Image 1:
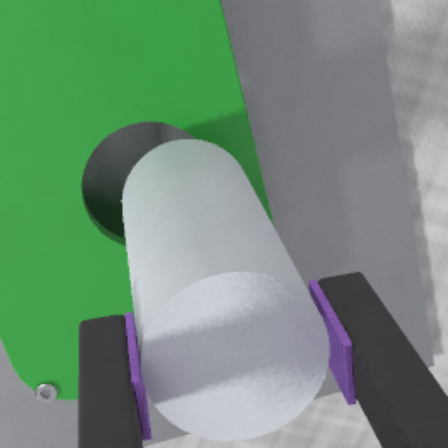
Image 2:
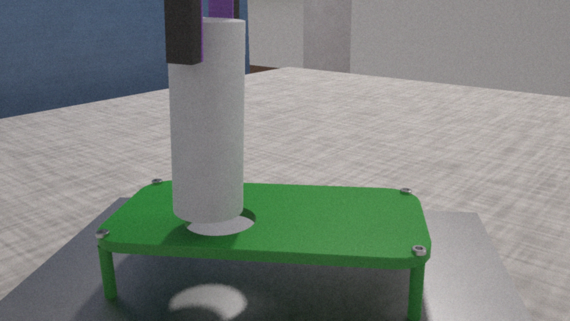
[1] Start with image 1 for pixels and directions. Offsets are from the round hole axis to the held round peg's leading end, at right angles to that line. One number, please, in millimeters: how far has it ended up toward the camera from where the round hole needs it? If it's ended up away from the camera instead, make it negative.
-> -2.5 mm
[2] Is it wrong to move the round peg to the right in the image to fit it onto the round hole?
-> Yes
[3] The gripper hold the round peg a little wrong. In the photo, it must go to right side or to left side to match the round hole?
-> Left side
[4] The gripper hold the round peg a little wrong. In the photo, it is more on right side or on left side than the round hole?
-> Right side
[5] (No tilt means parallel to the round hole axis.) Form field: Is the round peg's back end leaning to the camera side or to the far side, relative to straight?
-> The back end leans 3° to the camera side.
